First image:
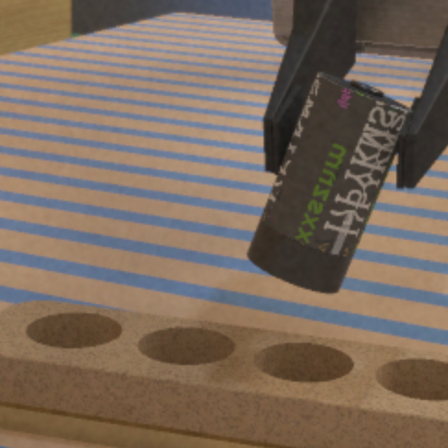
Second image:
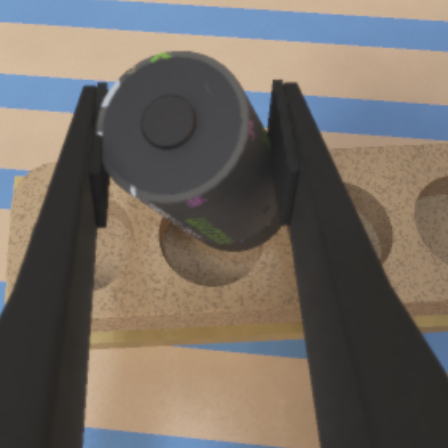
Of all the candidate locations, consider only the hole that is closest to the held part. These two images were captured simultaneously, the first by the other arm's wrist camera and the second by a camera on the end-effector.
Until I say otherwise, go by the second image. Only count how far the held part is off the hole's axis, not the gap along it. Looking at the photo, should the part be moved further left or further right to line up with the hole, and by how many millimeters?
Further left, 4 mm
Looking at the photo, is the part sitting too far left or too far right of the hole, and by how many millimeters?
Too far right, 4 mm
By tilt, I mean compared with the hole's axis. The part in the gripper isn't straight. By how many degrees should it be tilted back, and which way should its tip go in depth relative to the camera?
13°, tip toward the camera
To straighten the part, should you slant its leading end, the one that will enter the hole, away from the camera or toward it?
toward
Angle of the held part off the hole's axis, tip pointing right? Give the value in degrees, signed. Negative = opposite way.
14
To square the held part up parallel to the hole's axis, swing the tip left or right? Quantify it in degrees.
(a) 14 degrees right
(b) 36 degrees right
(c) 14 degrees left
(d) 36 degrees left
c
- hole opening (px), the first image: (303, 361)
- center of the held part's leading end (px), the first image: (292, 273)
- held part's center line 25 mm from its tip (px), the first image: (328, 184)
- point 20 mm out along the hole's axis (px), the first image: (307, 291)
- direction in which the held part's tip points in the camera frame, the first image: [-0.36, 0.89, 0.28]
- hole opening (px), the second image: (211, 234)
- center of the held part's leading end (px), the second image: (234, 193)
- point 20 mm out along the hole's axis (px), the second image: (214, 203)
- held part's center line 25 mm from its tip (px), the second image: (207, 164)
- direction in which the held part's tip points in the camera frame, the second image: [0.30, 0.35, 0.89]
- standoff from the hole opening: 24 mm
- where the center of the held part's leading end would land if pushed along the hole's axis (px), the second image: (227, 233)
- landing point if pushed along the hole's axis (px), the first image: (288, 359)
